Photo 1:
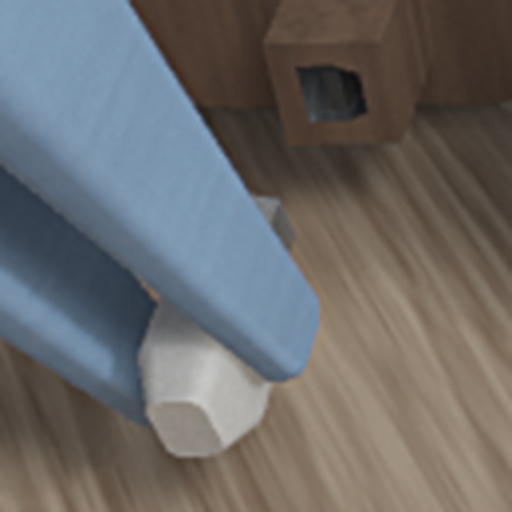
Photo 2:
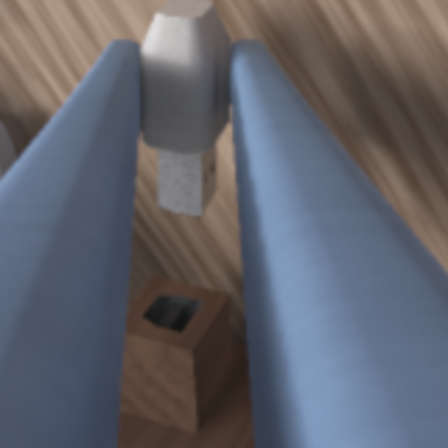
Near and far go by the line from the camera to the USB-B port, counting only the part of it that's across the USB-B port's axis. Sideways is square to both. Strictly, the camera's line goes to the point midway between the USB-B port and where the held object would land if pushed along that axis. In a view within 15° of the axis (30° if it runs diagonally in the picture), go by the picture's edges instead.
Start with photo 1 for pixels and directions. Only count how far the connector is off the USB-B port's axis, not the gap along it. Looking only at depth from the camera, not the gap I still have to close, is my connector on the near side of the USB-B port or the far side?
It's on the far side.
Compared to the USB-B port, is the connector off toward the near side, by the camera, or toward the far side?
Toward the far side, 2.8 mm.
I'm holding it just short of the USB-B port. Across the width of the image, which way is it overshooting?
To the left.
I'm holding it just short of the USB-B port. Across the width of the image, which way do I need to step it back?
To the right.
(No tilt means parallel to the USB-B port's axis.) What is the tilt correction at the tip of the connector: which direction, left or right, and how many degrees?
Right, 2.1°
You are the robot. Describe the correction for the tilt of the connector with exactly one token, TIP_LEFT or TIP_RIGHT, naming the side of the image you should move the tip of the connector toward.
TIP_RIGHT
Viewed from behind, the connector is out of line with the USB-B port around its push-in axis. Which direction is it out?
Counterclockwise
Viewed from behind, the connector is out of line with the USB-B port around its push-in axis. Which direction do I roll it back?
Clockwise
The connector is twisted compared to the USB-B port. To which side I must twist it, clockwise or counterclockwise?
Clockwise
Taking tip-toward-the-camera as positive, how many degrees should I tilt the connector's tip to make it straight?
-5.1 degrees
